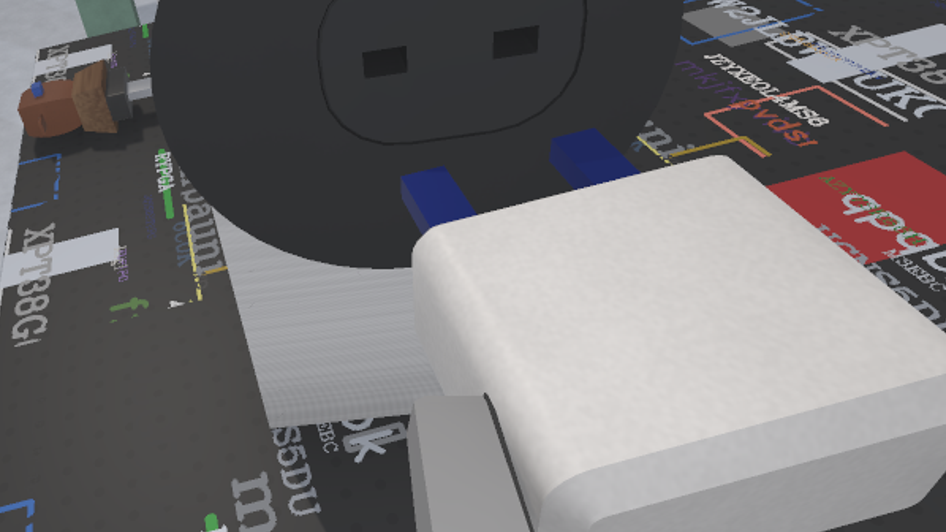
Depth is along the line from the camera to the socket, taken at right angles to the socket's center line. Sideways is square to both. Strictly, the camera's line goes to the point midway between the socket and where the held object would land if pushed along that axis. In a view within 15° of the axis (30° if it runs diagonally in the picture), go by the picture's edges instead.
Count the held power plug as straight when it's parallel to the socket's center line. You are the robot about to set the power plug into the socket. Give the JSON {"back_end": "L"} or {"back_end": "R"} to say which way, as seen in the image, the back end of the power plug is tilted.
{"back_end": "R"}

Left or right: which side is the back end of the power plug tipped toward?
Right

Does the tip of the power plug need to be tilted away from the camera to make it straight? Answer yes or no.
yes

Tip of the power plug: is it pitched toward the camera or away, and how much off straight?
Toward, 5°

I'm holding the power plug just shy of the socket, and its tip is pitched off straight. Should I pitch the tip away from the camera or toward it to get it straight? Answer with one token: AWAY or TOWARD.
AWAY

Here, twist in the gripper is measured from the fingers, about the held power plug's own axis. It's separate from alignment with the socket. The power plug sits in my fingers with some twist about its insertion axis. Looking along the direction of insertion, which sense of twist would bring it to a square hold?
Clockwise

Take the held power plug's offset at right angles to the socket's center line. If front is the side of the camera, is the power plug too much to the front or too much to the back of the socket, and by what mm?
Too much to the back, 2.8 mm.

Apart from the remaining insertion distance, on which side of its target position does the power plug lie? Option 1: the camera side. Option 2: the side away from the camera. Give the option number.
2

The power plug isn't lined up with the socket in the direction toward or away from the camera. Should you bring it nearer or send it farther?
Nearer
